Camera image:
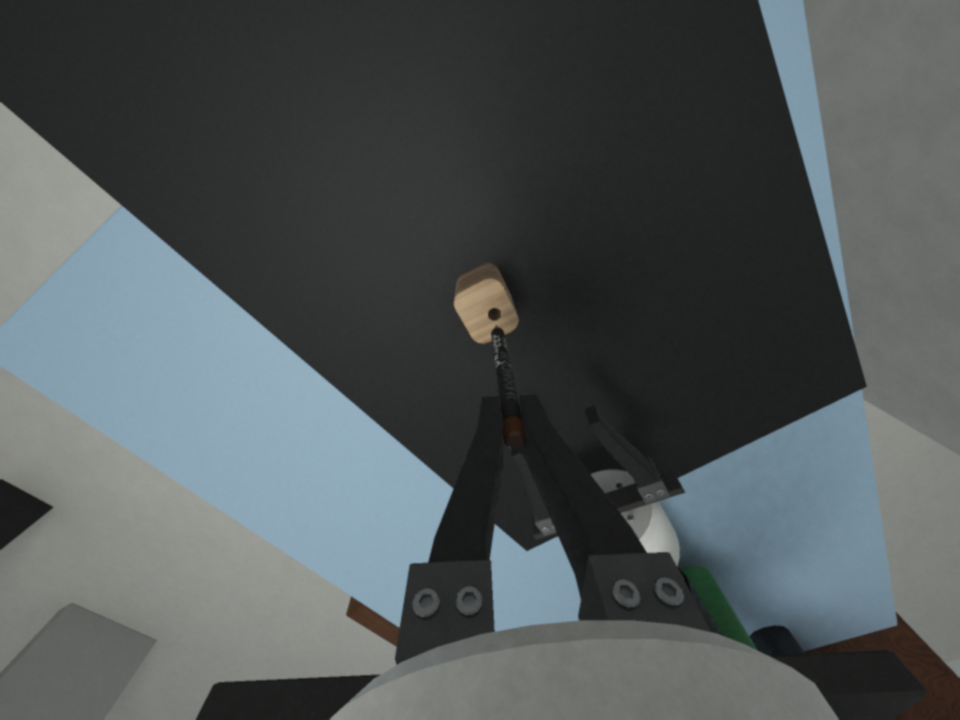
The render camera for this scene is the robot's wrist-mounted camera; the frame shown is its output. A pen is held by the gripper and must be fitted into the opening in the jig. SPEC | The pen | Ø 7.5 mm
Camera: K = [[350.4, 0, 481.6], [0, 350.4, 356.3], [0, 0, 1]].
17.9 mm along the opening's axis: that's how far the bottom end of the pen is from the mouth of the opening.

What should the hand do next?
It's lined up and straight, so guide it straight in.
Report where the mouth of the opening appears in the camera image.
(494, 314)
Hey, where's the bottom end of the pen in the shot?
(496, 325)
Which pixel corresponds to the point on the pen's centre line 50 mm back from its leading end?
(503, 367)
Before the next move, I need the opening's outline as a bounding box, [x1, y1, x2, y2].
[487, 308, 501, 320]
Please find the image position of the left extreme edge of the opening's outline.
(487, 315)
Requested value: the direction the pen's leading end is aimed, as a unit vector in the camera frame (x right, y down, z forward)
[-0.03, -0.47, 0.88]
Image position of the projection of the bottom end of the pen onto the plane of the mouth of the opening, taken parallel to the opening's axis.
(494, 314)
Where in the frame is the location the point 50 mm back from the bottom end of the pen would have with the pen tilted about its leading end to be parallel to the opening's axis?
(503, 367)
